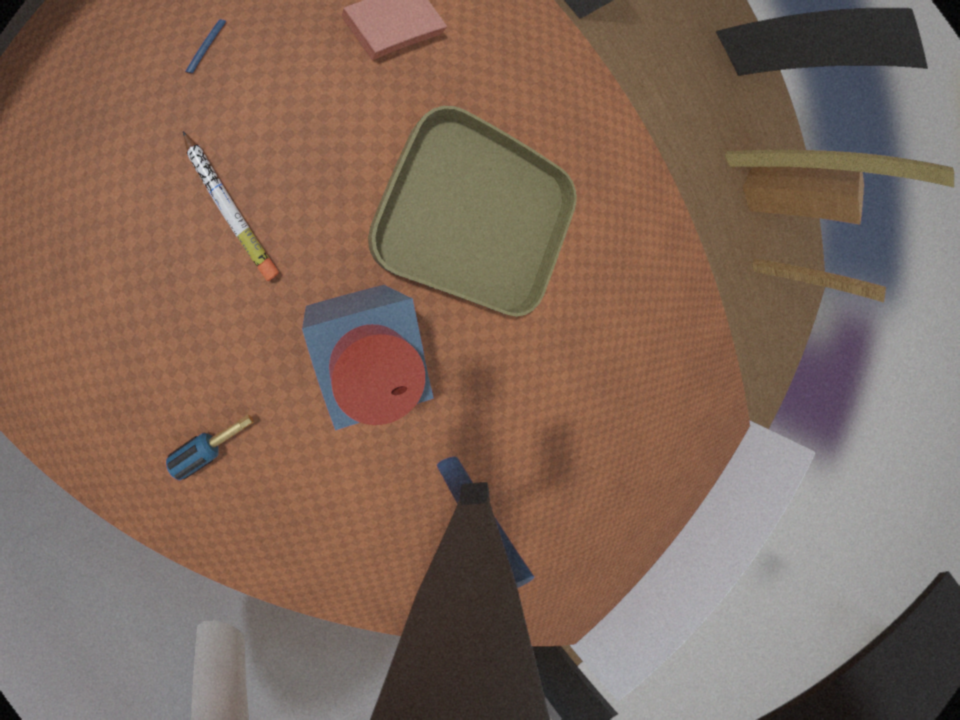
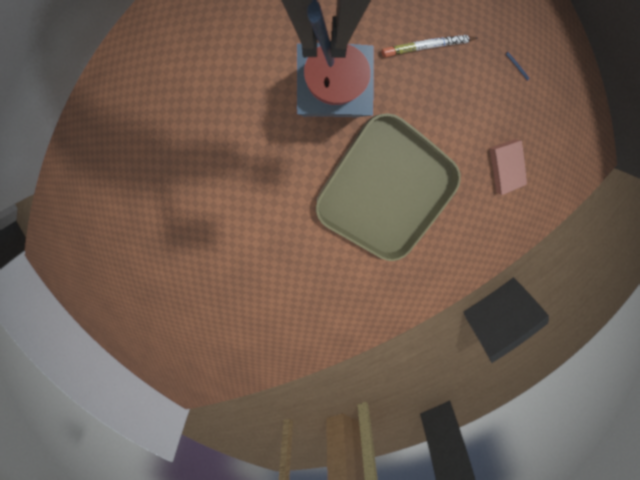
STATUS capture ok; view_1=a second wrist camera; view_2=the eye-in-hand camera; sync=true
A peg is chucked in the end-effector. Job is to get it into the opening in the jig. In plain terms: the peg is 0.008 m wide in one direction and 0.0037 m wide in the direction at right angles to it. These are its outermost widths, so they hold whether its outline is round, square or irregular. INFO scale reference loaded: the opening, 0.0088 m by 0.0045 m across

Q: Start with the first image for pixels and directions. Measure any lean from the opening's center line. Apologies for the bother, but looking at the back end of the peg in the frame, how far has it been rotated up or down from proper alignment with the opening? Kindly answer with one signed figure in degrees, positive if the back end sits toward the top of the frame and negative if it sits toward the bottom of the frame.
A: -7°
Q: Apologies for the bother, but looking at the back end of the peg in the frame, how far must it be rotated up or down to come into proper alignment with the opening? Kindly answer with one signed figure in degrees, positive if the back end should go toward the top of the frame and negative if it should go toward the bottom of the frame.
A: +7°
